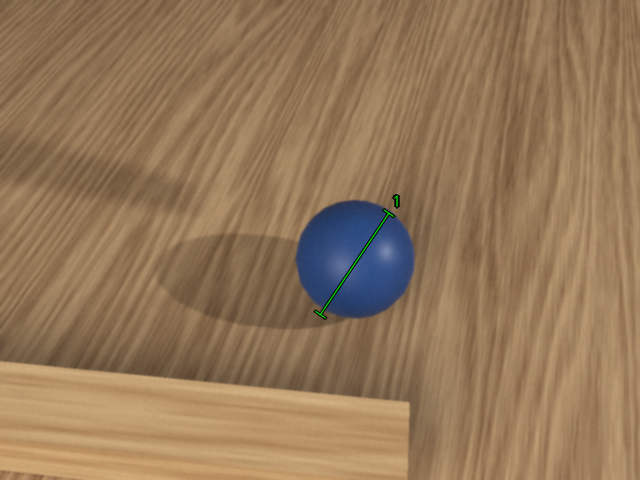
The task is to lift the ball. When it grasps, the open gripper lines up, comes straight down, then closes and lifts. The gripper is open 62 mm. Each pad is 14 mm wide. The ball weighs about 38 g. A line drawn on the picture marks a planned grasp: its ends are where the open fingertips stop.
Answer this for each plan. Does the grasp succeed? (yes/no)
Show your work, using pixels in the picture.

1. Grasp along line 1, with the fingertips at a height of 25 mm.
Open fingertips: [320, 314] and [388, 213]
Way in: clear.
The fingers overlap it by 24 mm from their tips.
Width at the pads: 49 mm
Once gripped, the pads press on it head-on.
Weight: about 38 g
Center of mass: [354, 258], 1 mm horizontally from the middle of where it's gripped
The pads can hold that.
Answer: yes
